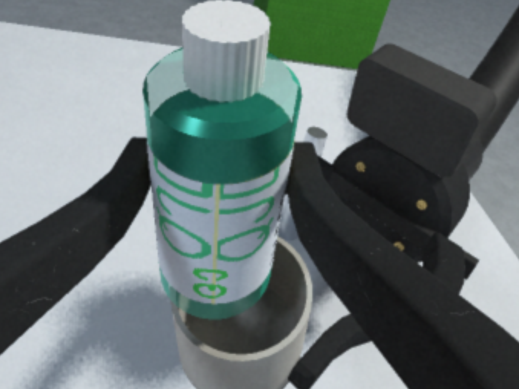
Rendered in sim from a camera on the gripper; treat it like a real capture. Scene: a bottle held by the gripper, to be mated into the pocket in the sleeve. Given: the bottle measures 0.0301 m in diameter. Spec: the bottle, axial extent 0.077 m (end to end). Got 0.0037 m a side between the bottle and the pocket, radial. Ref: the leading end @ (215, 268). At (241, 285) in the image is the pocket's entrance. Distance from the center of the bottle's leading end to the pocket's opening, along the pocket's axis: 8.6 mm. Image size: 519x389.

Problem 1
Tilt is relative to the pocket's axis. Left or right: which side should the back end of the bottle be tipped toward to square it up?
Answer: Left

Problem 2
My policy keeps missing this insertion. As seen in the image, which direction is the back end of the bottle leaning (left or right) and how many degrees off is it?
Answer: Right, 3 degrees

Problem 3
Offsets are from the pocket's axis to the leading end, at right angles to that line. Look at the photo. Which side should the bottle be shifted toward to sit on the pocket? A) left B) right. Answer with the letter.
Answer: B
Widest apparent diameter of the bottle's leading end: 95 px
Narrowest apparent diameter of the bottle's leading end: 85 px
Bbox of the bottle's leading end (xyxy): [167, 229, 262, 315]
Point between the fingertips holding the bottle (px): (222, 152)
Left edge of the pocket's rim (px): (175, 287)
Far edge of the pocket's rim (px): (239, 231)
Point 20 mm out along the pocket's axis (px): (242, 245)
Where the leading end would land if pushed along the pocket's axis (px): (216, 285)
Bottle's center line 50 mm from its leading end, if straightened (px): (210, 135)
